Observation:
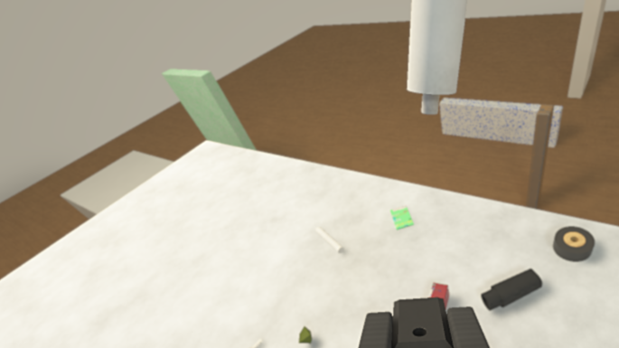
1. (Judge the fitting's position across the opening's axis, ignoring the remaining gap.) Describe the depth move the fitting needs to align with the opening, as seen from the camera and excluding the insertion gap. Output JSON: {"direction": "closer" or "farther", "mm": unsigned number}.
{"direction": "closer", "mm": 2.7}
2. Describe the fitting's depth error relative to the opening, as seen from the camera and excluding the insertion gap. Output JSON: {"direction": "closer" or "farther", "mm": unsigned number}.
{"direction": "farther", "mm": 2.7}
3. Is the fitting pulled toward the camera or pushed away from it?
pushed
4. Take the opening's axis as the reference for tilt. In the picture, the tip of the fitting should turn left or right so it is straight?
right
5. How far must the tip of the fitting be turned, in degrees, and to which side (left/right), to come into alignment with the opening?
7.4 degrees, right
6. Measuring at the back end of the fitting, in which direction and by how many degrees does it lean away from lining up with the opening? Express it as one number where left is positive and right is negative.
-7.4°
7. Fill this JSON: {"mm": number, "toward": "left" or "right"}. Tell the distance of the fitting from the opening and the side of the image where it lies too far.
{"mm": 5.5, "toward": "right"}
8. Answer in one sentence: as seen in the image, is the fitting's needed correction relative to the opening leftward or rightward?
Its needed correction is leftward.
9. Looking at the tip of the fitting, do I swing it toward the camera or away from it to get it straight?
Toward
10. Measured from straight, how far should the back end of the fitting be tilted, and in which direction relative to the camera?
11.3°, away from the camera
